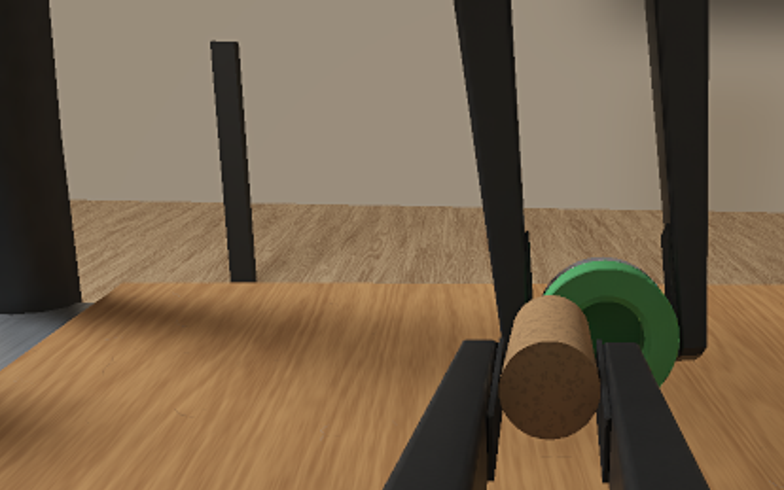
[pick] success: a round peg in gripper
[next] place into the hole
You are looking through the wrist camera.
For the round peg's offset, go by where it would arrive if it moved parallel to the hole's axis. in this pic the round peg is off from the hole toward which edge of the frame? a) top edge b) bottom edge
a
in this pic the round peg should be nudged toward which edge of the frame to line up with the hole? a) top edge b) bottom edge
b
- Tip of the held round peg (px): (550, 333)
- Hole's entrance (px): (606, 340)
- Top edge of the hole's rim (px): (607, 302)
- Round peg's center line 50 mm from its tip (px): (549, 387)
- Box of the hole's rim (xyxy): [568, 302, 644, 377]
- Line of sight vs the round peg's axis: 11 degrees
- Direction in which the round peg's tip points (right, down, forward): [-0.02, -0.23, 0.97]
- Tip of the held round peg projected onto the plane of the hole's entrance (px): (550, 324)
